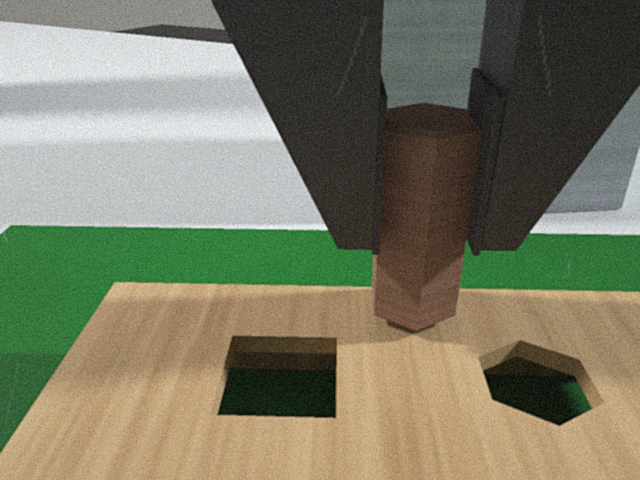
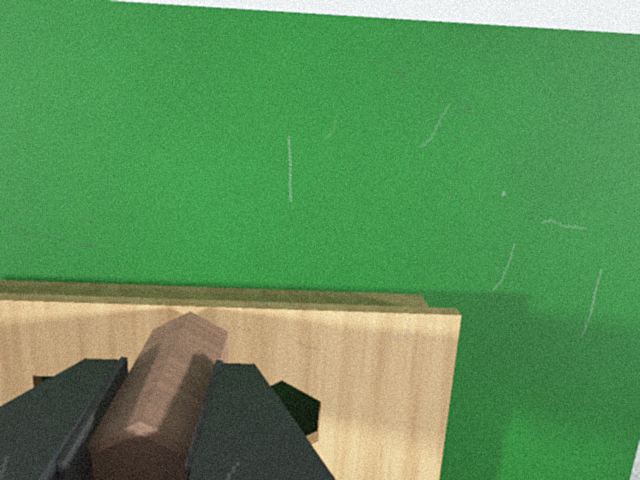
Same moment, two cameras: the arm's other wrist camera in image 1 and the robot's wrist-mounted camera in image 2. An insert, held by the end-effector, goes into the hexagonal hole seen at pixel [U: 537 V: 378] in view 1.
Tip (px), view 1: (411, 305)
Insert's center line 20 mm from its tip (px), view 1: (422, 189)
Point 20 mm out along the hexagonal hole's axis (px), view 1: (571, 248)
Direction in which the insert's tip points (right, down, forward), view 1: [0.01, 0.86, 0.50]
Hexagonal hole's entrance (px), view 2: (280, 420)
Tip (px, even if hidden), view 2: (192, 347)
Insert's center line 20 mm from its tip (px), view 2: (162, 421)
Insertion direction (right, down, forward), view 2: [-0.04, -0.28, 0.96]
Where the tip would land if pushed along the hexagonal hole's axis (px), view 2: (193, 343)
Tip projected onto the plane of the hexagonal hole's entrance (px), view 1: (410, 311)
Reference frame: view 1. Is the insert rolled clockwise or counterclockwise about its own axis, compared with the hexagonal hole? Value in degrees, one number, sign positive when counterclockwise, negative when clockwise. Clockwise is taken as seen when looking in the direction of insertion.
0
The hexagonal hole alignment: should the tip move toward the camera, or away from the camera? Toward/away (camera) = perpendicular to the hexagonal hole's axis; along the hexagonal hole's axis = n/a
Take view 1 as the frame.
Toward
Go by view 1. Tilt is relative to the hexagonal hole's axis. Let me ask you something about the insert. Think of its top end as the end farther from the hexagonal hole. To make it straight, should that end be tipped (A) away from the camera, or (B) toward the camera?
A
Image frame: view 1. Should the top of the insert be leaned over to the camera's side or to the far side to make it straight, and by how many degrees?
To the far side, 2 degrees.
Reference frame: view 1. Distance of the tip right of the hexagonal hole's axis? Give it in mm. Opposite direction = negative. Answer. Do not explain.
-19
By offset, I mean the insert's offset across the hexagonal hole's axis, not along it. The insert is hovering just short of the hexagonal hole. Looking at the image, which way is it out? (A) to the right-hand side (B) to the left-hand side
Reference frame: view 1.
B
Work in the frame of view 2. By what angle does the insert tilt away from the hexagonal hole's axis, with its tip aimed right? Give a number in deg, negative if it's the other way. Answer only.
0
